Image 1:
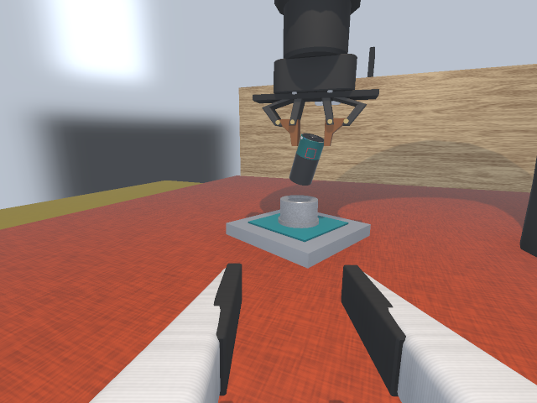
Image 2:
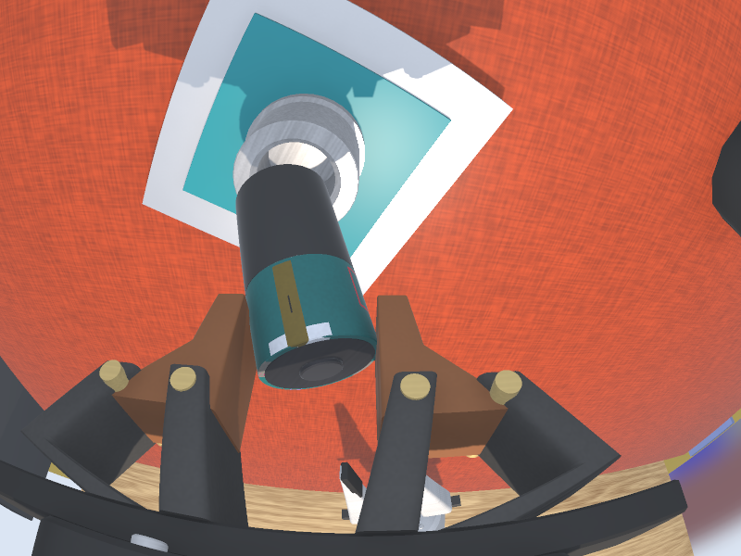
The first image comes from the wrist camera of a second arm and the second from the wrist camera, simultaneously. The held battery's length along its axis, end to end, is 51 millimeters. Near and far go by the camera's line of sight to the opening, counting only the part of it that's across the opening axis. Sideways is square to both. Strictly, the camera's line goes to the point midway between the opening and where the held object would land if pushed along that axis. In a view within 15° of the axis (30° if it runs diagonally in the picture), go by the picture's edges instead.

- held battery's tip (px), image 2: (281, 200)
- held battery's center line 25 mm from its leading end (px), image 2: (297, 271)
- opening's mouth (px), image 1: (299, 198)

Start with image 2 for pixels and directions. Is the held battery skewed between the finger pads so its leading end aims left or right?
left
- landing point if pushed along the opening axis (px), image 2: (292, 169)

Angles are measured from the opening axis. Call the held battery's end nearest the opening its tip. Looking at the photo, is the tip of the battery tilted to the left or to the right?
To the left.
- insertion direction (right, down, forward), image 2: [-0.02, -0.66, 0.76]
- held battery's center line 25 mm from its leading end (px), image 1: (306, 159)
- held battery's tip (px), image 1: (300, 180)
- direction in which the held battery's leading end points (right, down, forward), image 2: [-0.29, -0.80, 0.53]

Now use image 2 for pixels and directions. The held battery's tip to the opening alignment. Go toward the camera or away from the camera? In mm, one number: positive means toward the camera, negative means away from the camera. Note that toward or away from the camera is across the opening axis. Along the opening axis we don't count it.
-4.2

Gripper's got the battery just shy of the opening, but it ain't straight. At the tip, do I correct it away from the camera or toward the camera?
Away
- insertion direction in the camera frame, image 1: [-0.01, 0.97, 0.23]
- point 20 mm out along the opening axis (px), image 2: (284, 213)
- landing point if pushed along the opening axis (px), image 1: (299, 197)
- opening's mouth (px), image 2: (294, 181)
